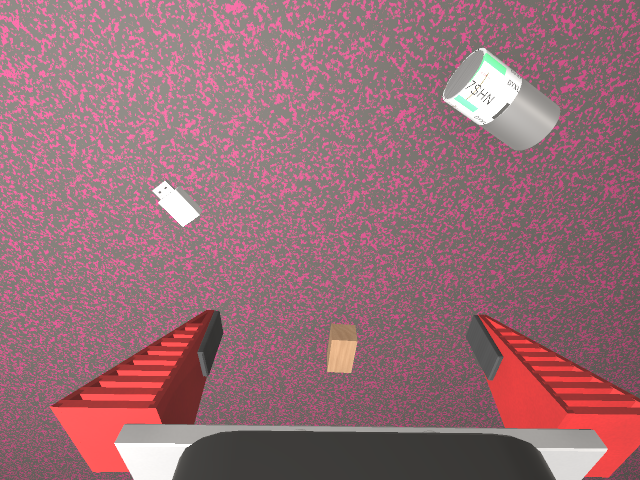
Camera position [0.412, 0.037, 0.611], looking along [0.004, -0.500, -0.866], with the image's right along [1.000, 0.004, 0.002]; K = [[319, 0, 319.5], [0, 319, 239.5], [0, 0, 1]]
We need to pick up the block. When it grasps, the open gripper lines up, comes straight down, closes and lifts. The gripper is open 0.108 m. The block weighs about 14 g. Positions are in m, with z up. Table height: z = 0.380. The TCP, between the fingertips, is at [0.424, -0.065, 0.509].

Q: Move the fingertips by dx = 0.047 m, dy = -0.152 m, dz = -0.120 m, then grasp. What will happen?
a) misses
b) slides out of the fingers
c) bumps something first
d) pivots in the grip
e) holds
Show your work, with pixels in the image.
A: Open fingertips: [323, 347] and [431, 349]
Their height above the table: 0.009 m
Way in: clear.
The fingers overlap it by 0.011 m from their tips.
Width at the pads: 0.023 m
Once gripped, the pads press on it head-on.
Weight: about 14 g
Center of mass: [341, 348], 0.001 m horizontally from the middle of where it's gripped
The pads can hold that.
Answer: e
